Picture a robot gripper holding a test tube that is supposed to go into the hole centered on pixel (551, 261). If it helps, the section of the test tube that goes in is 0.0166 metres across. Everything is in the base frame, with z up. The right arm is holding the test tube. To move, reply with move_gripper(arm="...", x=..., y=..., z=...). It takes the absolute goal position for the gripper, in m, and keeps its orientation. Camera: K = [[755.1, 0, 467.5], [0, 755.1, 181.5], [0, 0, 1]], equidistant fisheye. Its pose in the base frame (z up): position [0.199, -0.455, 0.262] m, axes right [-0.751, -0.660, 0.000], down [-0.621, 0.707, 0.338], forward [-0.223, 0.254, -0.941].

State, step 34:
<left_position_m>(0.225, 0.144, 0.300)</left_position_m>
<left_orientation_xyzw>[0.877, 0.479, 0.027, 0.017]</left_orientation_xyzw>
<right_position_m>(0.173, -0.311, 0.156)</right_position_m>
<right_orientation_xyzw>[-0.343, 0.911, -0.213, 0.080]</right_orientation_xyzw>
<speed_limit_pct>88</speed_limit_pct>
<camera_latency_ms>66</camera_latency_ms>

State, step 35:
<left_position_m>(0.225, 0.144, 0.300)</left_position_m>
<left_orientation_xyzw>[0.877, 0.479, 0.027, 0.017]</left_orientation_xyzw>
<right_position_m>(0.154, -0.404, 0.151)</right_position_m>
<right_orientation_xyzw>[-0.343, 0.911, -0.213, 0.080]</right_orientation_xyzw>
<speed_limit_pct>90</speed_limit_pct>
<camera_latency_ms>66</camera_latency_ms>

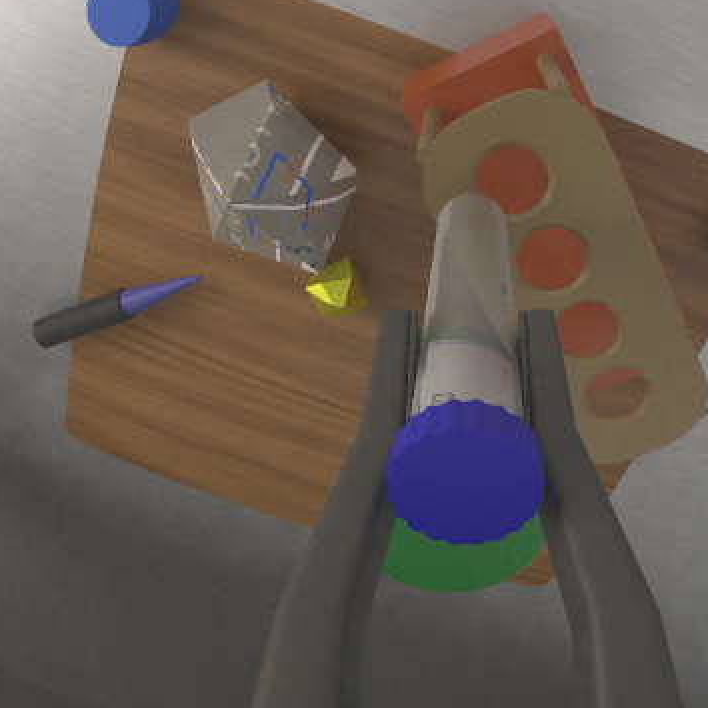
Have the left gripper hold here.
move_gripper(arm="left", x=0.225, y=0.144, z=0.300)
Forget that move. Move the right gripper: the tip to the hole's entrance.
move_gripper(arm="right", x=0.129, y=-0.407, z=0.144)
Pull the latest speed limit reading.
90%
